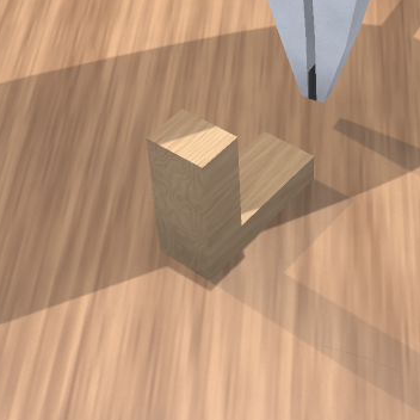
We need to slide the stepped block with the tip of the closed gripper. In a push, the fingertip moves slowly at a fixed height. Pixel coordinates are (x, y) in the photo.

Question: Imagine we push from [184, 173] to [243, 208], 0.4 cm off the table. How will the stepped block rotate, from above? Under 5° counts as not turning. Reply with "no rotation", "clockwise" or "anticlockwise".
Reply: clockwise
